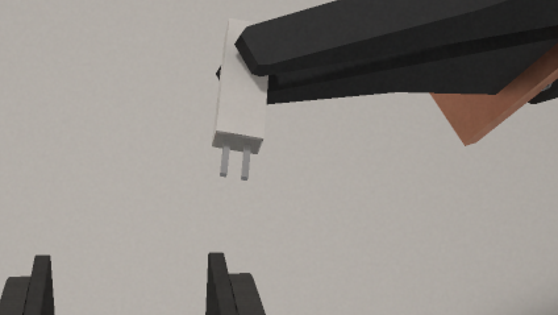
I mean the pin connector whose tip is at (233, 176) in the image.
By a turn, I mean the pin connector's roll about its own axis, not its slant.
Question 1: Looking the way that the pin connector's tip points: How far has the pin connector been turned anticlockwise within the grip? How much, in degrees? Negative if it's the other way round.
-13
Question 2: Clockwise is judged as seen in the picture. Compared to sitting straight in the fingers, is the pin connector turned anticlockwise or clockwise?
anticlockwise
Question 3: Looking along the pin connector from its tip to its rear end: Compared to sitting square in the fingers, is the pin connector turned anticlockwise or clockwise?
anticlockwise
